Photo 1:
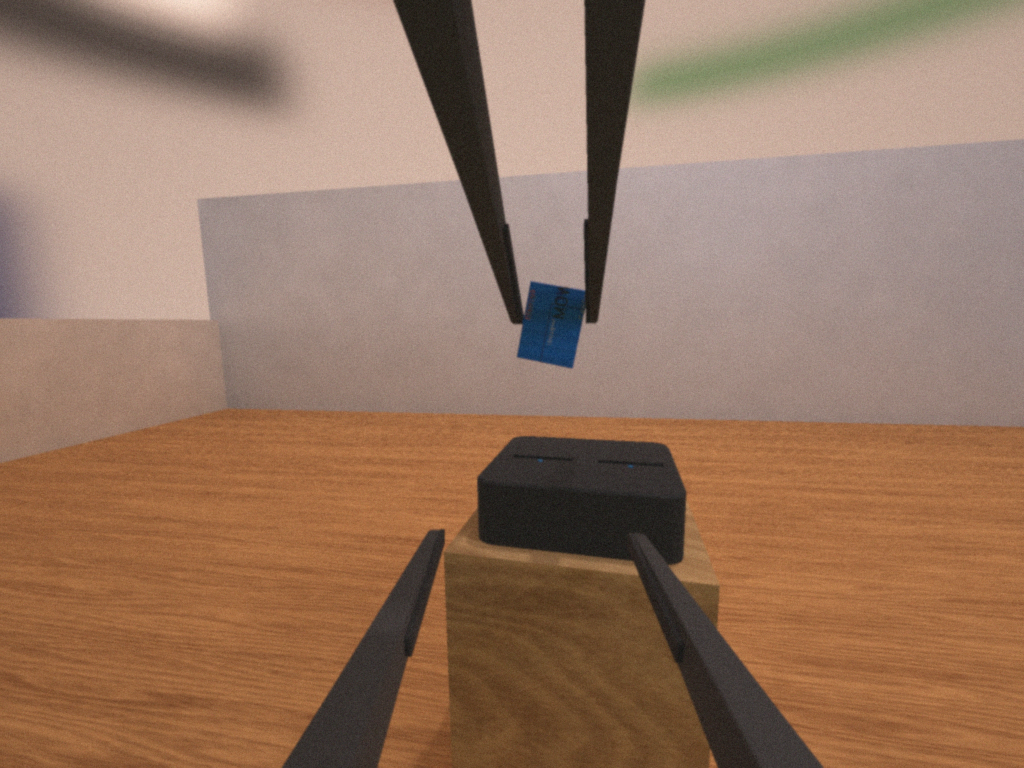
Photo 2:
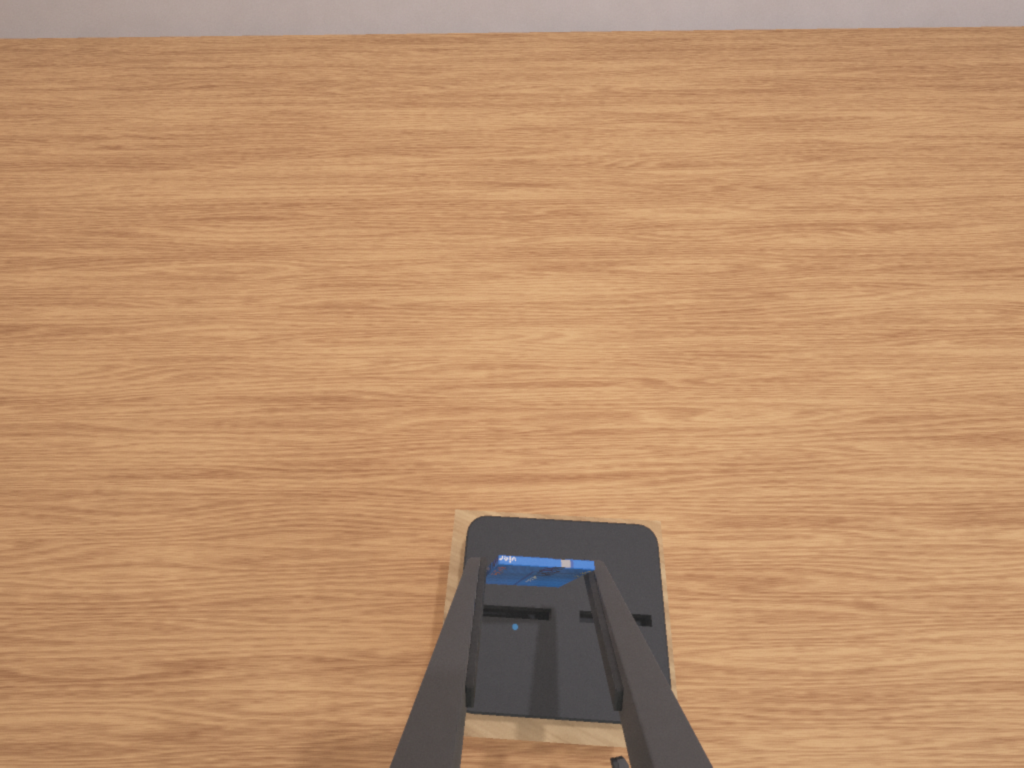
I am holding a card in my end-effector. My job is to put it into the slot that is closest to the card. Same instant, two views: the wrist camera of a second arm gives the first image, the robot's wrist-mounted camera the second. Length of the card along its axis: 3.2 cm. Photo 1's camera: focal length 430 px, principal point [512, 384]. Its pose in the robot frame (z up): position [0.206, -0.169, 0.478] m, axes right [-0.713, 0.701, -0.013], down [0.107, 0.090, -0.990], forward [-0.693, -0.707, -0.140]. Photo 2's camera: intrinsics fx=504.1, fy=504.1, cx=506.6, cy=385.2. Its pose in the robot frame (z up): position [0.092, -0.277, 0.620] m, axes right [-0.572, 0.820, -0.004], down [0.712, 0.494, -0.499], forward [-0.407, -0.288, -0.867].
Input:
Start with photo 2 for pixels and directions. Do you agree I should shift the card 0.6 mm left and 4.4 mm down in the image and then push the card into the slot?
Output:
Not yet. Tilt the card's back end 11.3° left, pivoting on its lower end. Twist it 2.1° clockwise, as seen from its back end. Then make that move, and slide it straight in.
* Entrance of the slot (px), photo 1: [542, 457]
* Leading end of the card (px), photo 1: [544, 362]
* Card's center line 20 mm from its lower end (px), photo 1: [553, 315]
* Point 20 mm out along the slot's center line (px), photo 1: [541, 411]
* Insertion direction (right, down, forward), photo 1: [0.01, 0.99, 0.14]
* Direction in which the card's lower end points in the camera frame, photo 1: [-0.18, 0.97, 0.19]
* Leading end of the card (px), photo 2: [519, 581]
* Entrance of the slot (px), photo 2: [515, 612]
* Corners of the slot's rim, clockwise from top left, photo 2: [480, 604], [551, 608], [551, 620], [479, 616]
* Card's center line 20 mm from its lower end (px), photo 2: [535, 570]
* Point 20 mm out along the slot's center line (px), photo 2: [516, 605]
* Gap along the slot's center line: 39.9 mm
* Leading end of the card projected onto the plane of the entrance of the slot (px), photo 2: [517, 599]
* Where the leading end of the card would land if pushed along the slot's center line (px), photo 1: [544, 454]
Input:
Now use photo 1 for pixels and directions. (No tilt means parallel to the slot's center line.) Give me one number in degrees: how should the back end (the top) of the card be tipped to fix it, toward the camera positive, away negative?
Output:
-2.0°
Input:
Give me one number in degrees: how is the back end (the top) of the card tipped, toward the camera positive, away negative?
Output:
+2.0°
